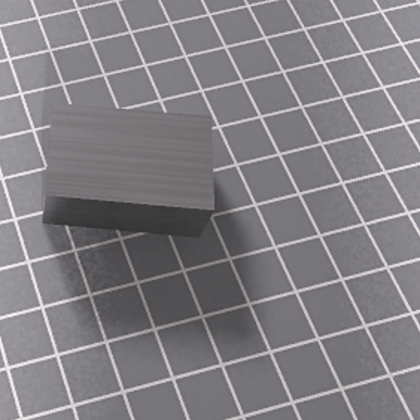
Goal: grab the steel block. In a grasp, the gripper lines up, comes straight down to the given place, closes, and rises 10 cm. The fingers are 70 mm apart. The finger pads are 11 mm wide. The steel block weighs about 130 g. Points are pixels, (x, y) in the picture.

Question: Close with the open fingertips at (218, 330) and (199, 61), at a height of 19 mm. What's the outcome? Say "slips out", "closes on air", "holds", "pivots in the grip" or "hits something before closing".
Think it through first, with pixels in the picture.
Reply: Way in: clear.
Between the pads: nothing. They close 3 mm short of it.
Answer: closes on air
